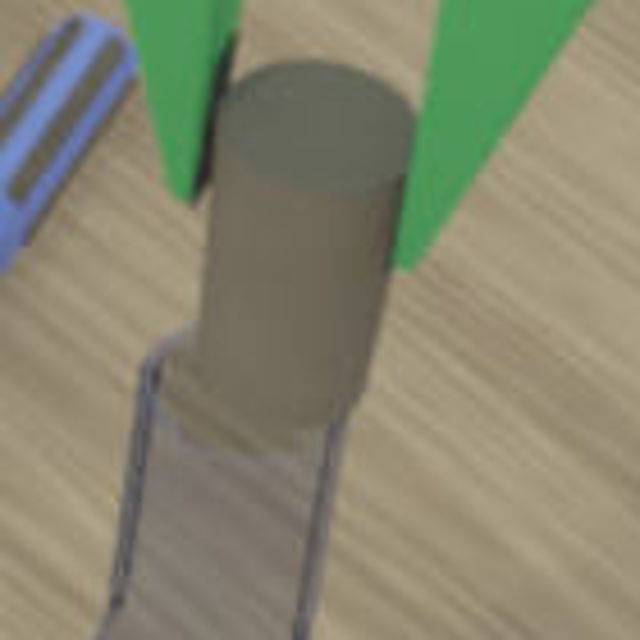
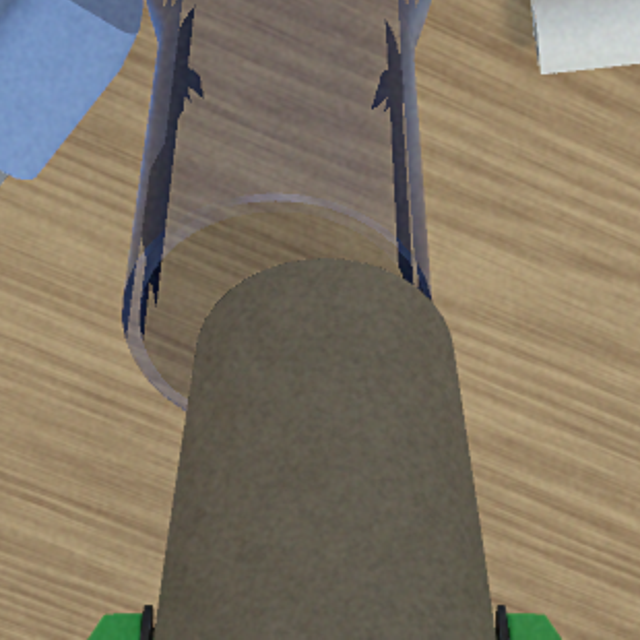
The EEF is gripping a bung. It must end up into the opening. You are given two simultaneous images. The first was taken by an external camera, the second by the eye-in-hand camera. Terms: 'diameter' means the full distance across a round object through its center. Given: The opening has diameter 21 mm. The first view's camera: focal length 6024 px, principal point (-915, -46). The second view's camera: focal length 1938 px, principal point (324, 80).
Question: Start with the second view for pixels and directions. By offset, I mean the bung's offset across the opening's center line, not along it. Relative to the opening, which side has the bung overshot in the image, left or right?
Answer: Right
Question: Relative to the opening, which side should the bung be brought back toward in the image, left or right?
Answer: Left
